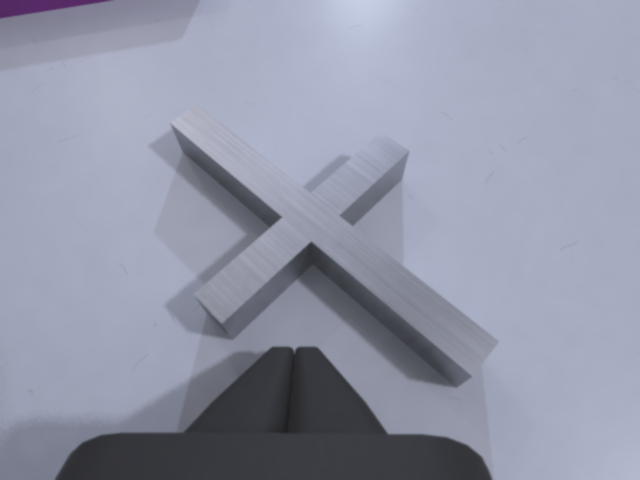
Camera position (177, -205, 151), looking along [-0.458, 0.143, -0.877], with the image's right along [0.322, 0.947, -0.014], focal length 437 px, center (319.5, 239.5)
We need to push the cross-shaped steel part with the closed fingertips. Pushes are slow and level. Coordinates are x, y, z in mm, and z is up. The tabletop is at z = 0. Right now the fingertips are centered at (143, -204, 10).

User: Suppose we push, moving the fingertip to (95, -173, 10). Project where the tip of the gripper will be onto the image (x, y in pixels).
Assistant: (336, 215)

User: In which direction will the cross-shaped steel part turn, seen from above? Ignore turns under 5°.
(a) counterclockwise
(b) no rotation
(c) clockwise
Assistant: a

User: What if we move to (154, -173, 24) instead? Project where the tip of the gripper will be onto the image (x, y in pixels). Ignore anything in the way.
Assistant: (405, 353)
